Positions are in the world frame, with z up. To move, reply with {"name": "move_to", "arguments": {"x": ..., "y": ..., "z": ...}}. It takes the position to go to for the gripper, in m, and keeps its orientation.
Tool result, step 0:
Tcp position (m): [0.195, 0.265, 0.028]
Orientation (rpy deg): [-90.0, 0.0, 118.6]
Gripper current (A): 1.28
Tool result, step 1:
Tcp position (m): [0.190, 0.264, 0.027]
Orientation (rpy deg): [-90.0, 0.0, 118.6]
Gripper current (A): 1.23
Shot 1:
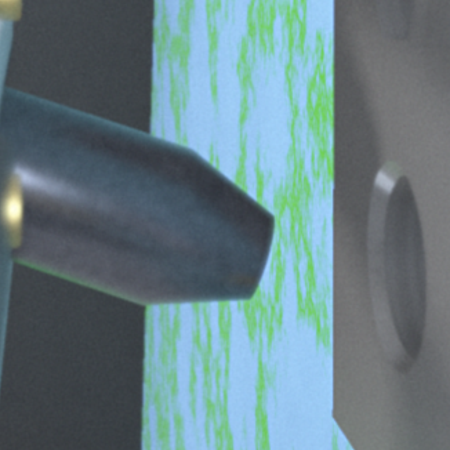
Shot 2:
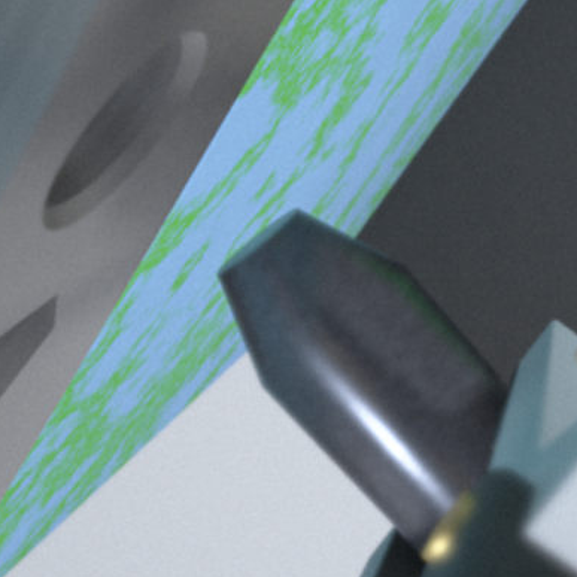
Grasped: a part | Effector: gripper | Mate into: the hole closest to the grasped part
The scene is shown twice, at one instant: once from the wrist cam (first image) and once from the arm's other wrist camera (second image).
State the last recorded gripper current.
1.23 A
